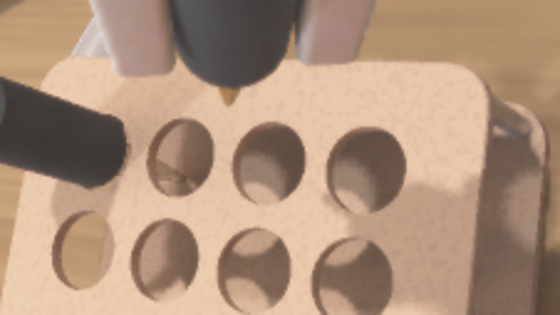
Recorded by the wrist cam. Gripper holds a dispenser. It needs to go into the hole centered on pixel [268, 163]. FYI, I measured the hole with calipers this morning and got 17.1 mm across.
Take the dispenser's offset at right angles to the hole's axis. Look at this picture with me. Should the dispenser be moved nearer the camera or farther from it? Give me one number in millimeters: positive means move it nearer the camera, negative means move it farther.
-12.2 mm
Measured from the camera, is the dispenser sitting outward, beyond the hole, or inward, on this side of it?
Inward
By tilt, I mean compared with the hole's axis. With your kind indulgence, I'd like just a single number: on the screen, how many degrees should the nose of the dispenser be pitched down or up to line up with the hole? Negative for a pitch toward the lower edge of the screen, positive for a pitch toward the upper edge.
+14°
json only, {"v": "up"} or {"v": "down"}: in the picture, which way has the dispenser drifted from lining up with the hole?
{"v": "up"}
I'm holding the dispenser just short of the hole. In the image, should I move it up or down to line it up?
down
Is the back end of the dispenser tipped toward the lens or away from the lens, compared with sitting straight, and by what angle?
Toward the lens, 29°
